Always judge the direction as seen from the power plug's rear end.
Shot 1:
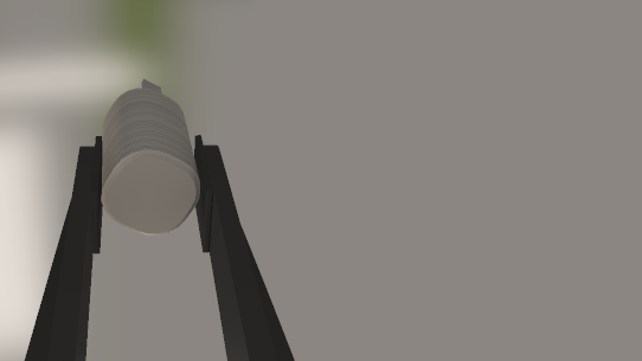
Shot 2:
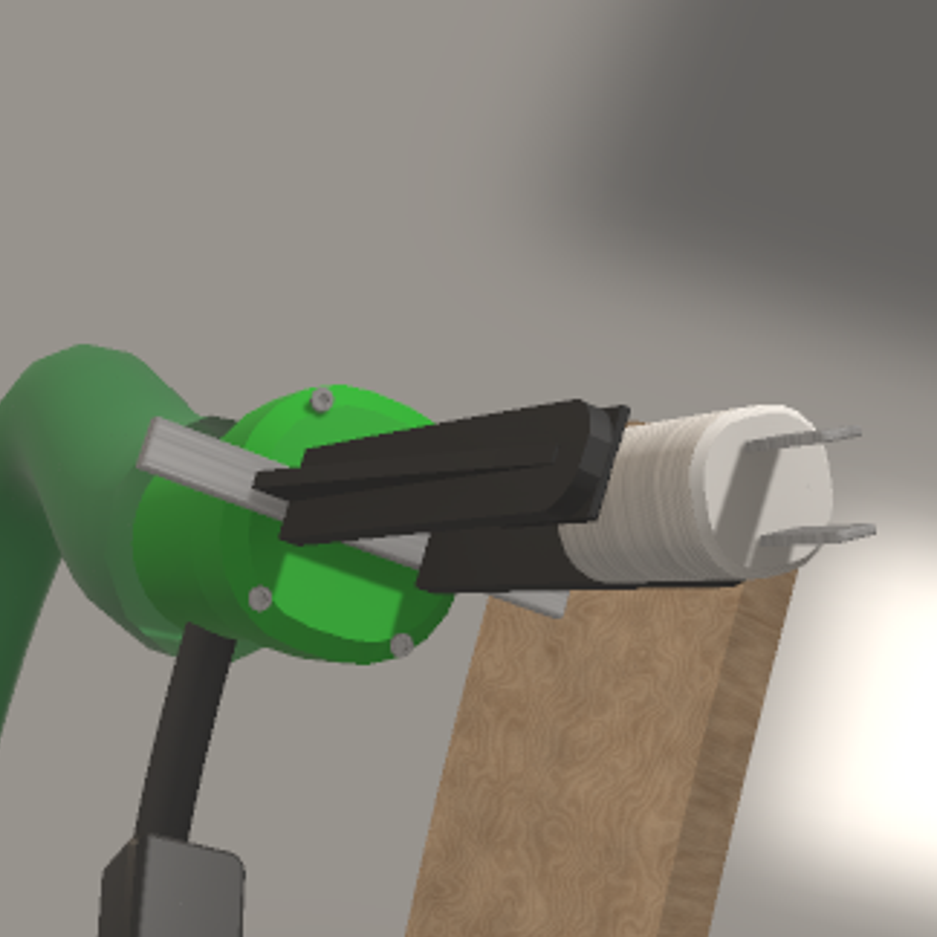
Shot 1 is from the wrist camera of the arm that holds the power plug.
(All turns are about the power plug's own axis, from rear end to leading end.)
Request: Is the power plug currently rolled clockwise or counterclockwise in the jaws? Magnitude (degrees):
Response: Clockwise, 30 degrees
